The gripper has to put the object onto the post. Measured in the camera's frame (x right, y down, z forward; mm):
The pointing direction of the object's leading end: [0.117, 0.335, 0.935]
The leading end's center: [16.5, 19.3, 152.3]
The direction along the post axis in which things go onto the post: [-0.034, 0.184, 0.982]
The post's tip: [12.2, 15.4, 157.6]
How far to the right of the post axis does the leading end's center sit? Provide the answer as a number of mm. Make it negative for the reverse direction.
4
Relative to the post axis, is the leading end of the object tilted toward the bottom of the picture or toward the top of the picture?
Down
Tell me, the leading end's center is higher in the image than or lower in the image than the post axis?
Lower
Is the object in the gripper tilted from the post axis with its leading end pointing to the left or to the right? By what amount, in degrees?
Right, 8.6 deg
